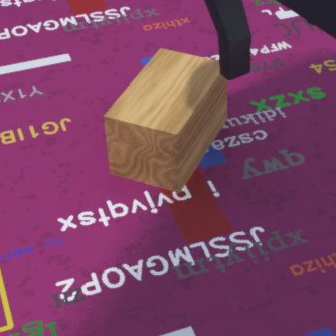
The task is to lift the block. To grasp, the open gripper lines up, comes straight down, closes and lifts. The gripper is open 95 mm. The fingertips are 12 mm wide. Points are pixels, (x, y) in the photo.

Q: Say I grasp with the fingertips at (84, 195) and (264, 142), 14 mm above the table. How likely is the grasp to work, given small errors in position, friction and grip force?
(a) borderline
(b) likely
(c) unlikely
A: c
